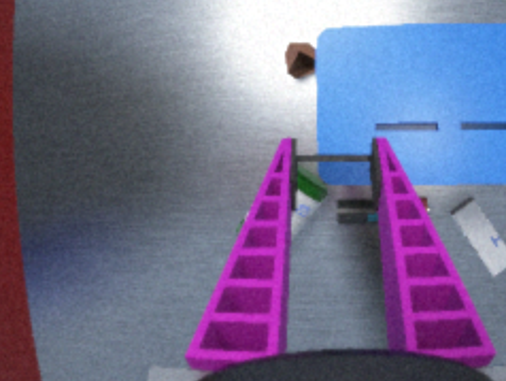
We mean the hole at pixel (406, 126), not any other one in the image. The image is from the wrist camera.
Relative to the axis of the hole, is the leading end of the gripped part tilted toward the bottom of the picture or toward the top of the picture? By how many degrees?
0°

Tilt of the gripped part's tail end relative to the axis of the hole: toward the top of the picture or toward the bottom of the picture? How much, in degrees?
0°

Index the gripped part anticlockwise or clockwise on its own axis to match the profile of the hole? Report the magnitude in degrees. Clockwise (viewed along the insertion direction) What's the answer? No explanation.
0°

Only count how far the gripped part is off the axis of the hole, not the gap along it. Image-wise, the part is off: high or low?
Low

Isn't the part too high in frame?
No

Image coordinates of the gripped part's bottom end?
[341, 157]

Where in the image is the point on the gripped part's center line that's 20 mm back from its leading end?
[335, 158]

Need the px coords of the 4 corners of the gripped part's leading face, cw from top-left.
[311, 154], [372, 154], [372, 159], [311, 160]

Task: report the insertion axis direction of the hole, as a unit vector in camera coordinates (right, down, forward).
[0.22, -0.03, 0.97]

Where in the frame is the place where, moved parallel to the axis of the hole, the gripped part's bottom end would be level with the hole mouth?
[341, 157]

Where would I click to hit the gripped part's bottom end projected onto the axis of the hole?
[406, 126]

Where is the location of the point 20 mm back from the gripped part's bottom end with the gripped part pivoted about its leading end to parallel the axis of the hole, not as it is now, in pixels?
[335, 158]
